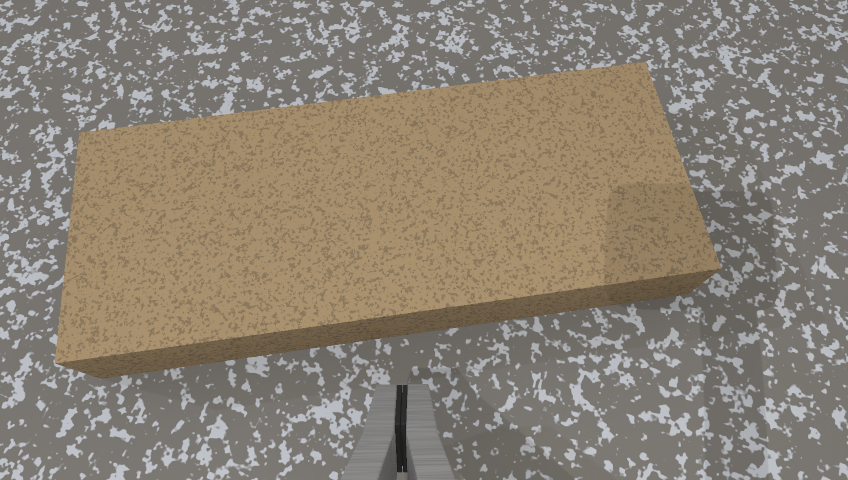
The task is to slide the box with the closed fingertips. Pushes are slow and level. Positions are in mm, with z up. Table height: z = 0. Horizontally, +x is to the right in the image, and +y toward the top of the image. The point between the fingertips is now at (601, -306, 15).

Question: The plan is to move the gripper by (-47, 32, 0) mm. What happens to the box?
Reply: It slides, and turns clockwise by about 10° (seen from above).
